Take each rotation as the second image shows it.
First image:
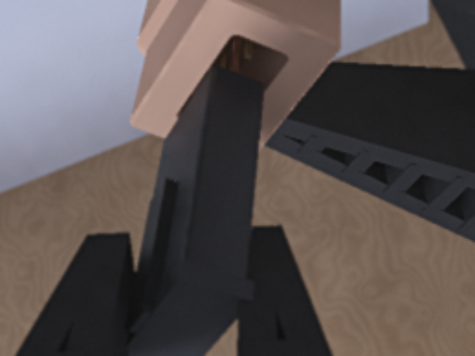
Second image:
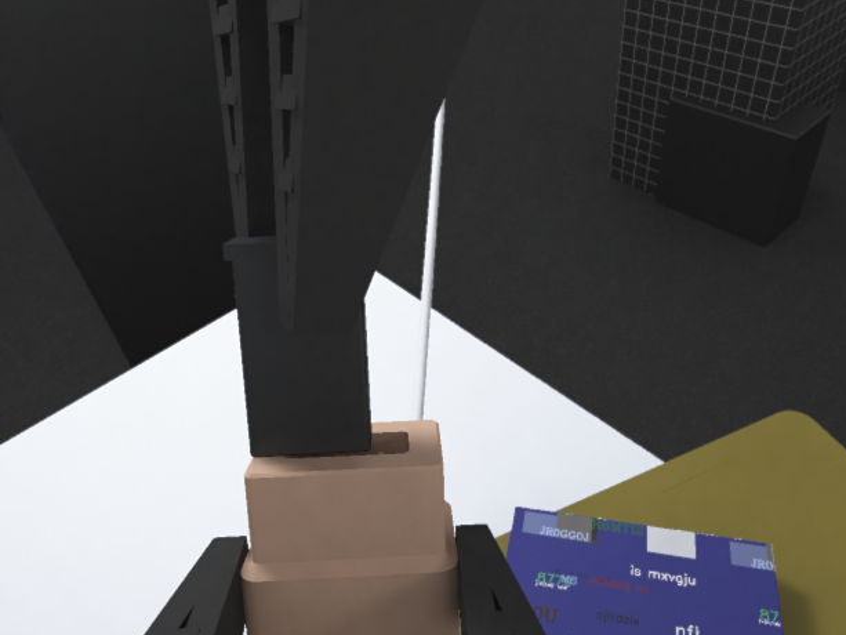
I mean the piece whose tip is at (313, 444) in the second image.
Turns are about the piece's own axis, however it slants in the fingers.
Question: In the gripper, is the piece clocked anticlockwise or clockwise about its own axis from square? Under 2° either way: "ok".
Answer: Clockwise
